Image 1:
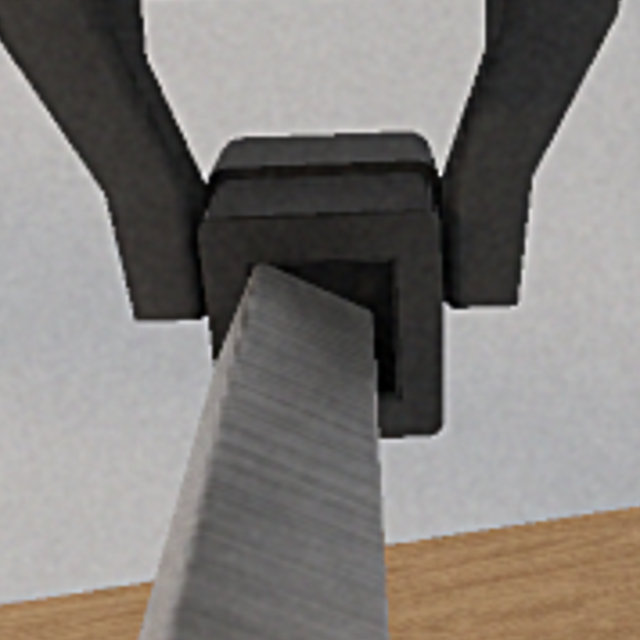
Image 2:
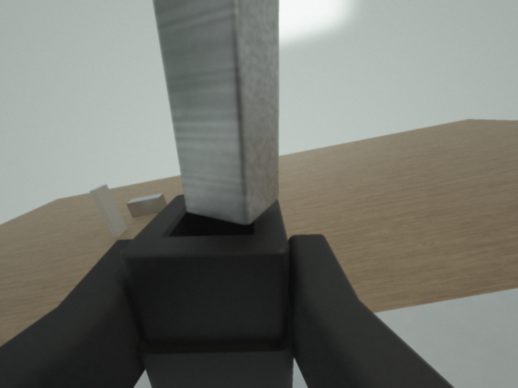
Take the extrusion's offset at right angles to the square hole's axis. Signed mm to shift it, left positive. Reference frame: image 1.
-4 mm

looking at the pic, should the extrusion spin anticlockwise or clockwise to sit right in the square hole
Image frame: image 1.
anticlockwise

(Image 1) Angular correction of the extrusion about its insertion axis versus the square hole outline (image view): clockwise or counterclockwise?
counterclockwise

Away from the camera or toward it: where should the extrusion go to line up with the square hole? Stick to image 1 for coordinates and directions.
Toward it

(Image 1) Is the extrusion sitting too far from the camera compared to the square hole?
Yes

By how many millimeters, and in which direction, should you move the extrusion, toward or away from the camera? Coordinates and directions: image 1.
1 mm toward the camera
